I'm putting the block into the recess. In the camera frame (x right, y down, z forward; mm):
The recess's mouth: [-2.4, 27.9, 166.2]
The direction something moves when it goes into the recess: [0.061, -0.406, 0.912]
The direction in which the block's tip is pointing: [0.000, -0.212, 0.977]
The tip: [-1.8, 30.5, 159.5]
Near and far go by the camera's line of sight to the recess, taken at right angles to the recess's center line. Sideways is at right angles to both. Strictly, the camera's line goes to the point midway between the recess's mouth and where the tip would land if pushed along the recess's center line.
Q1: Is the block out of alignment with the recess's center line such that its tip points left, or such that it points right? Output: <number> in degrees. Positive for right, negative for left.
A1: -2
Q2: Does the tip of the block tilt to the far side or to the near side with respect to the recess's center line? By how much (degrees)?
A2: 12° to the far side
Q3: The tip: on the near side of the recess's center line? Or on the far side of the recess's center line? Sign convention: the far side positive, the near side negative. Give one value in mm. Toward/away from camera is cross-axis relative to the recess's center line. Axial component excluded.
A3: 0
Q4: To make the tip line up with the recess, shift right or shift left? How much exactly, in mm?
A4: 1 mm left
